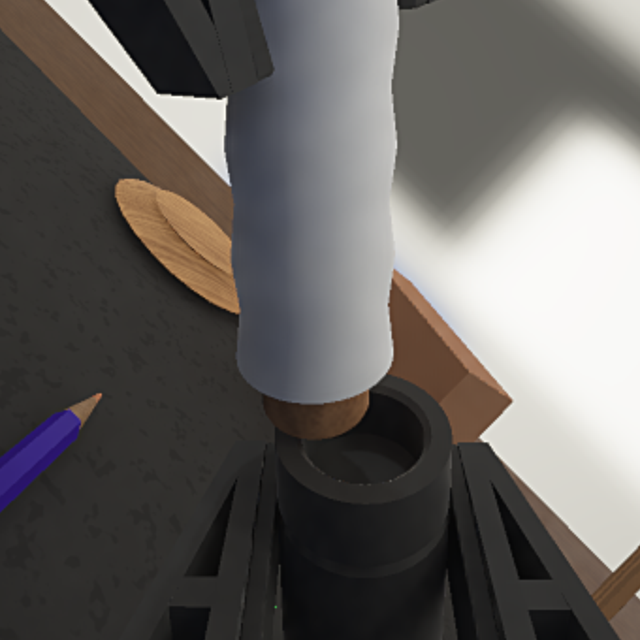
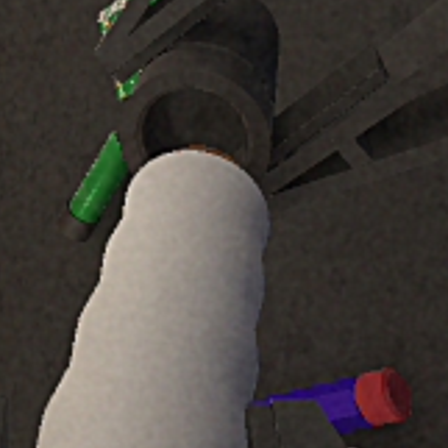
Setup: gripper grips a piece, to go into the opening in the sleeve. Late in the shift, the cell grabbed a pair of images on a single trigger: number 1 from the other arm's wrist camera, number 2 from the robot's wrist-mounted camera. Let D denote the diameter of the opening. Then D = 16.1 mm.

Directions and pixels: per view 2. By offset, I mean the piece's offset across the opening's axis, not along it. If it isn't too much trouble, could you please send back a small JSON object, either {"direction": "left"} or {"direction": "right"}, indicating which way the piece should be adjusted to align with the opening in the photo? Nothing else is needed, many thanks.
{"direction": "left"}
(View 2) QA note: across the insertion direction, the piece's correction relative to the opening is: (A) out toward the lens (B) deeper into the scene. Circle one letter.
A
